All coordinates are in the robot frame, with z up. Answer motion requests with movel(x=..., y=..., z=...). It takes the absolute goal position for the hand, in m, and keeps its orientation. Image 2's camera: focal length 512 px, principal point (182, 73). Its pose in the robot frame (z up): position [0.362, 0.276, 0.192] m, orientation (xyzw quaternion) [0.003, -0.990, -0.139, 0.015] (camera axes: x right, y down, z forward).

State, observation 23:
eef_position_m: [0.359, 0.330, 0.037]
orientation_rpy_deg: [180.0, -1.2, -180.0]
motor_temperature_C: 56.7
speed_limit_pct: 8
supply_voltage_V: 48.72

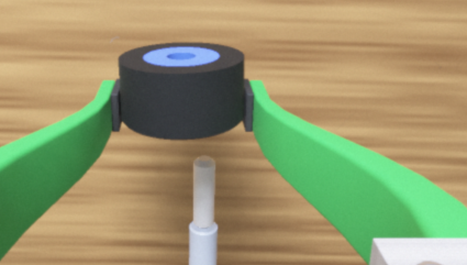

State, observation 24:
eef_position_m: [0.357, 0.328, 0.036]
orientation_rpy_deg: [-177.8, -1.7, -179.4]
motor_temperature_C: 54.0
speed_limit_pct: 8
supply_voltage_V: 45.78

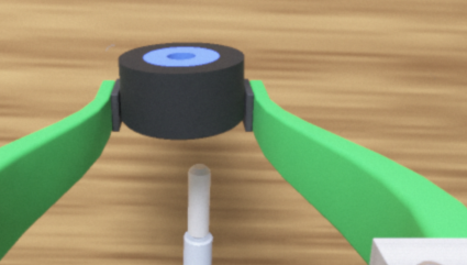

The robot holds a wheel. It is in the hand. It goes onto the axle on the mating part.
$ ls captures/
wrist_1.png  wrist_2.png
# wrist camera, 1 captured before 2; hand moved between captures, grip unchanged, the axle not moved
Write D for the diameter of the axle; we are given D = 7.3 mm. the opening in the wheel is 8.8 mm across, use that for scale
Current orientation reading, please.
[-177.8, -1.7, -179.4]

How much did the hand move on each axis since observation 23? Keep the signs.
[-0.002, -0.002, -0.001]
